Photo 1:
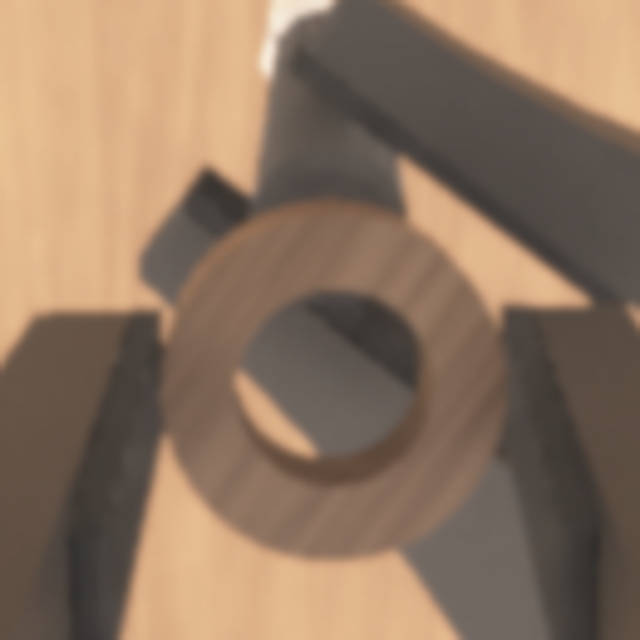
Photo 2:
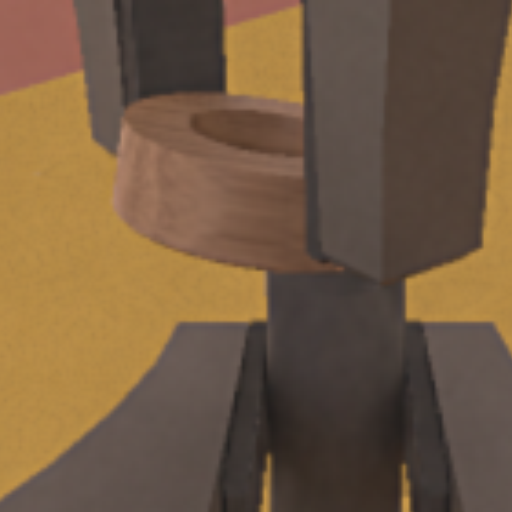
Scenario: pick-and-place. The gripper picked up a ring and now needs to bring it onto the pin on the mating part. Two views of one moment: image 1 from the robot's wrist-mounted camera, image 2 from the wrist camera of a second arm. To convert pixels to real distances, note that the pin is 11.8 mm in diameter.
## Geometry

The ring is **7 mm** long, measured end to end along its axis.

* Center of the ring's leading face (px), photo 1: [328, 363]
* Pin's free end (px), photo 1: [329, 232]
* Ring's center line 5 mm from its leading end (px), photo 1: [333, 380]
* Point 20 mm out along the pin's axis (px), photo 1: [330, 332]
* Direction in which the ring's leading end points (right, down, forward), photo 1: [-0.07, 0.01, 1.00]
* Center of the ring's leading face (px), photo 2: [256, 219]
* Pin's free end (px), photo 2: [335, 255]
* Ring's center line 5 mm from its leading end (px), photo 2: [265, 159]
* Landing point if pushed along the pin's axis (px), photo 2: [257, 277]
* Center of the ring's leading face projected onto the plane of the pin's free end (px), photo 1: [328, 337]
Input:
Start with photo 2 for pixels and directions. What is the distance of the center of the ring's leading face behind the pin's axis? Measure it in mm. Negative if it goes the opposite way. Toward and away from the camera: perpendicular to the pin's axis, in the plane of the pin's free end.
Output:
-5
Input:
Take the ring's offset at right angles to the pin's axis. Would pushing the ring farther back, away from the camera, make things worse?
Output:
No
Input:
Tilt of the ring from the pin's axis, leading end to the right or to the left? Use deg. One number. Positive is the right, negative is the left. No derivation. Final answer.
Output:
-9
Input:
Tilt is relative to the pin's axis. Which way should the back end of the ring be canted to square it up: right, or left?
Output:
It should be canted left.
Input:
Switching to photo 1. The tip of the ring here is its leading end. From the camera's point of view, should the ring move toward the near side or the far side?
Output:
Toward the near side.
